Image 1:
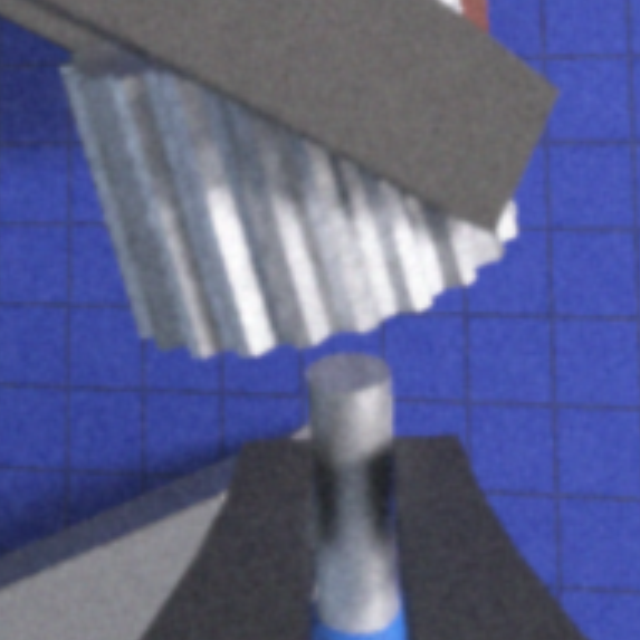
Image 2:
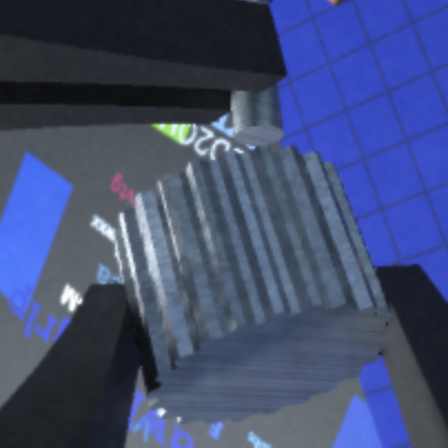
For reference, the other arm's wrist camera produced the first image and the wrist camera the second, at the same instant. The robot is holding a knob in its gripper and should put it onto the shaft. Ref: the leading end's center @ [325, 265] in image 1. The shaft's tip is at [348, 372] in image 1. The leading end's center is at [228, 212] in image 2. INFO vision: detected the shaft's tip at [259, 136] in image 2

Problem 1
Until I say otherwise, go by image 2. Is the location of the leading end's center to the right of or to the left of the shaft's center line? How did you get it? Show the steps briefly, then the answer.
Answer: Leading end at [228, 212], shaft at [259, 136]
Gap along the axis ≈ 15.2 mm
Pushed straight on, it lands at [221, 120]
Its miss has a component of 36.3 px to the left
Scale that way ≈ 6.16 px/mm
Offset = 36.3 / 6.16 = 5.9 mm
Answer: Left

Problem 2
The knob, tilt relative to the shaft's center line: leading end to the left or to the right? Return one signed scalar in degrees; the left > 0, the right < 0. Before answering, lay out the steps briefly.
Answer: Leading end at [228, 212]
20 mm back along its center line: [266, 339]
If it were straight, that would be at [239, 351]
The difference has a component of 28.2 px to the right
At about 7.15 px/mm, that's 28.2 / 7.15 = 3.9 mm
Its back end leans asin(3.9 / 20) = 11° that way, so its leading end points to the left
Answer: +11

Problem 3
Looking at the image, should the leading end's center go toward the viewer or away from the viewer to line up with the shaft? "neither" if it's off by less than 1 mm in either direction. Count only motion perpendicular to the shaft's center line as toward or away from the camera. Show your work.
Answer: Image 2: leading end at [228, 212], shaft at [259, 136]
Image 1: leading end at [325, 265], shaft at [348, 372]
Let g be the gap along the axis, d the offset away from image 2's camera, and s the offset to the right in image 2
s ≈ -5.9 mm
In image 2 it looks 10.9 mm out along the axis: 0.92 g + 0.4 d + 0.01 s = 10.9
In image 1 it looks -1.7 mm across the axis (right is positive): 0.76 d - 0.65 s = -1.7
Solving: g = 15.1 mm, d = -7.3 mm
Answer: Away

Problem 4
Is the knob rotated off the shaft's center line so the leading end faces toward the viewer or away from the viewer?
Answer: Away
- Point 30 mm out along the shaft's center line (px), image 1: [337, 76]
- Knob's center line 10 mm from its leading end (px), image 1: [295, 160]
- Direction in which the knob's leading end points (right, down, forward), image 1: [0.27, 0.96, 0.11]
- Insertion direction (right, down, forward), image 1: [0.04, 0.98, 0.18]
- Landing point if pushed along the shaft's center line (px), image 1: [331, 420]
